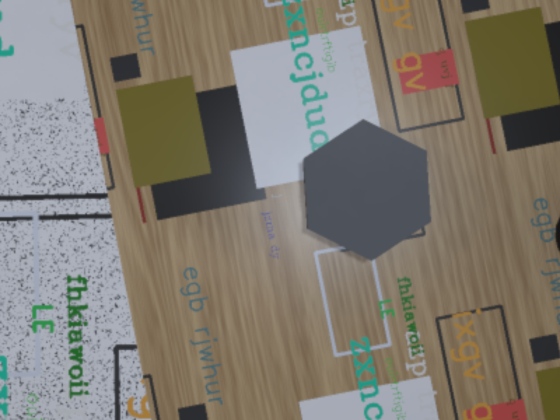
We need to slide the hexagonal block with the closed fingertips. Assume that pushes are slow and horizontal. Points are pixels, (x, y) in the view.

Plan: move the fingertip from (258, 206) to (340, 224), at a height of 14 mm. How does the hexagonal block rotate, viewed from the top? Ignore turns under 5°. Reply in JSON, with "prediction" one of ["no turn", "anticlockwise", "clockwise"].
{"prediction": "anticlockwise"}
